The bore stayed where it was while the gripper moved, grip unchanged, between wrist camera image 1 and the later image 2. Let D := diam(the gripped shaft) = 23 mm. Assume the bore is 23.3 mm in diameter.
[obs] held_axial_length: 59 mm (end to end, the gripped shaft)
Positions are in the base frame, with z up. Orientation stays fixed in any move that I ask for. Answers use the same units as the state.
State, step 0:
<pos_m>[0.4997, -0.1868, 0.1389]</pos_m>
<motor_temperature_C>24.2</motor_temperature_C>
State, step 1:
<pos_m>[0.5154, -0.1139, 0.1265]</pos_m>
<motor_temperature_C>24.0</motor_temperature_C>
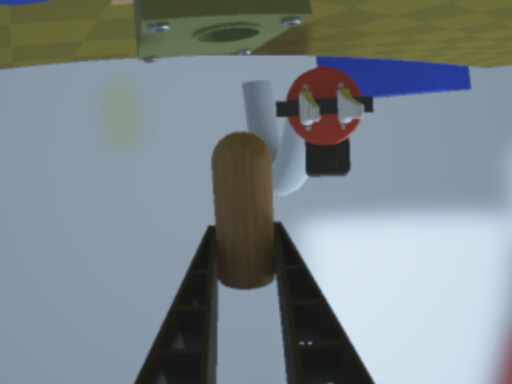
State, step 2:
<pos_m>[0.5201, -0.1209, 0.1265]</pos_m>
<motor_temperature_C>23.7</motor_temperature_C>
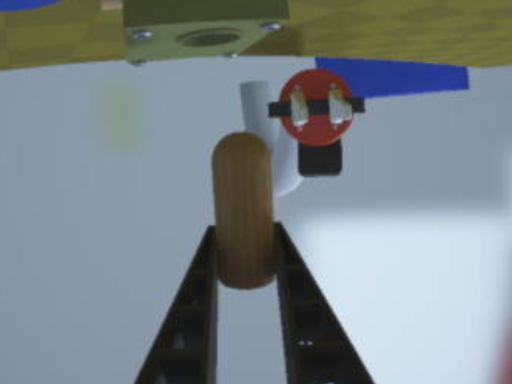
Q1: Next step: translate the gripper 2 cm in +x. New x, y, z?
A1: [0.5401, -0.1209, 0.1265]

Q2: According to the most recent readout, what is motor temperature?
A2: 23.7 C

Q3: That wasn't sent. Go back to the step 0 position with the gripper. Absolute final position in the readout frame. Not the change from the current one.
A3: [0.4997, -0.1868, 0.1389]
